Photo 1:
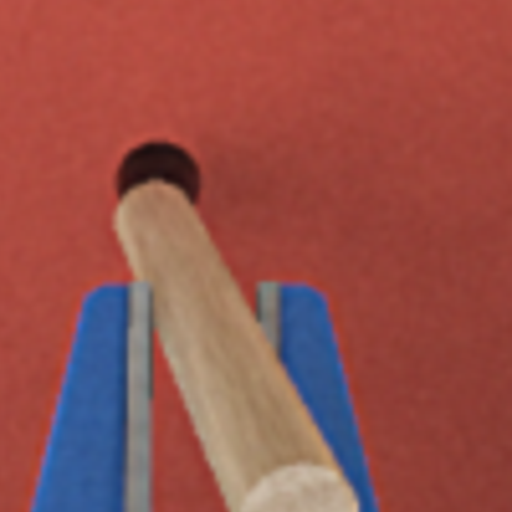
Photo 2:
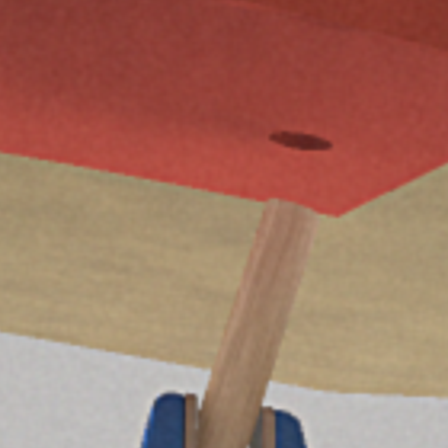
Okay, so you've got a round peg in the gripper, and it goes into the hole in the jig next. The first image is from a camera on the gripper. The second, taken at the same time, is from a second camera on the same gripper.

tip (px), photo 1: (154, 220)
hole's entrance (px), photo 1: (158, 182)
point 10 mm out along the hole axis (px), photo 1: (155, 216)
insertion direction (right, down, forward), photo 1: [0.00, -0.32, 0.95]
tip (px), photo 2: (293, 209)
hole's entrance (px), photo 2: (300, 141)
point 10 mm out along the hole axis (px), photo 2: (287, 230)
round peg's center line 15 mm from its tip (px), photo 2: (251, 343)
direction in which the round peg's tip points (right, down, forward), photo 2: [0.30, -0.95, 0.05]
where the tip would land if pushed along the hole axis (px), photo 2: (304, 140)
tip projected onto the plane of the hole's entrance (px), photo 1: (157, 193)

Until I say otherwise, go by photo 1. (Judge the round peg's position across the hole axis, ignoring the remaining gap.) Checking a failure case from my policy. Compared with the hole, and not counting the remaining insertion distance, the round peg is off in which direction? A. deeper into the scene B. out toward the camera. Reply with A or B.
A

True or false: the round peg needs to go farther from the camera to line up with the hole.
False
